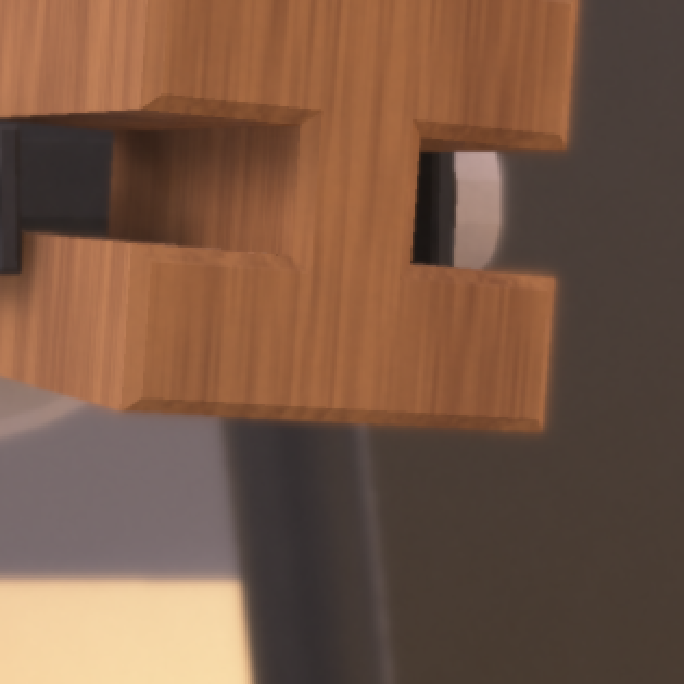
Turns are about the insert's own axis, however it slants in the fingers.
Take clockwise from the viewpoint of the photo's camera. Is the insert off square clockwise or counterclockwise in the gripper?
clockwise
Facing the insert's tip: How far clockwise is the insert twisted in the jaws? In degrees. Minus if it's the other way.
4
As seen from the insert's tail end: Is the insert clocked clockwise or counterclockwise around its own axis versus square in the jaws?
counterclockwise
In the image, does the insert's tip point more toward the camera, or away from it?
toward
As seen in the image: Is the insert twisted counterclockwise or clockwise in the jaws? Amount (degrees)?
4° clockwise
